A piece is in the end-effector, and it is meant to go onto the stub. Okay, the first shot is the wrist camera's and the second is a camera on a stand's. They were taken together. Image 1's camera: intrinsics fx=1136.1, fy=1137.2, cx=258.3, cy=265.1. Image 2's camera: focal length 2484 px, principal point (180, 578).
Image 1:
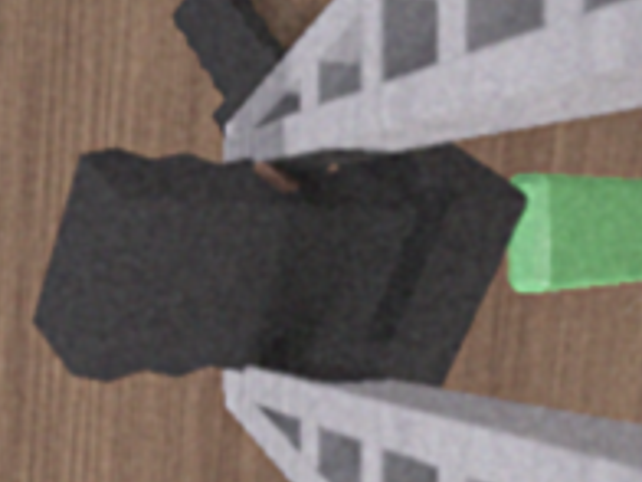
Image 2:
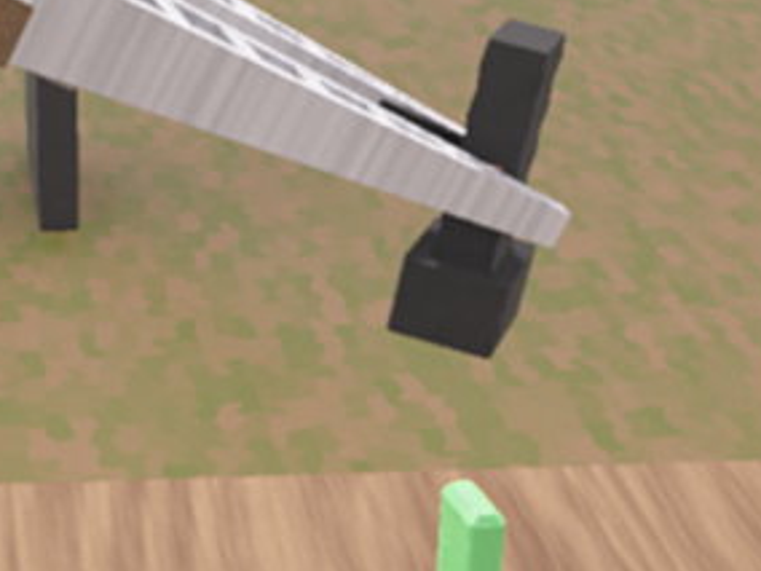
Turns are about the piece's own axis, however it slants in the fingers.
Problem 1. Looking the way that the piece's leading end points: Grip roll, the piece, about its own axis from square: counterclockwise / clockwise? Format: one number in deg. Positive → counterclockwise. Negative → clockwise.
-31
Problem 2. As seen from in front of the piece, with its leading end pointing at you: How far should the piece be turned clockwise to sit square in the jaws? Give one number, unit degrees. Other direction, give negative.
31
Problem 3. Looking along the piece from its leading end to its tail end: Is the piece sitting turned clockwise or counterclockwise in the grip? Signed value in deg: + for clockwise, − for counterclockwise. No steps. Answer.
-31
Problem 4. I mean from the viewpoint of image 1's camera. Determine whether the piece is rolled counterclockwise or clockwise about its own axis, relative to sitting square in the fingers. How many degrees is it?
clockwise, 31°
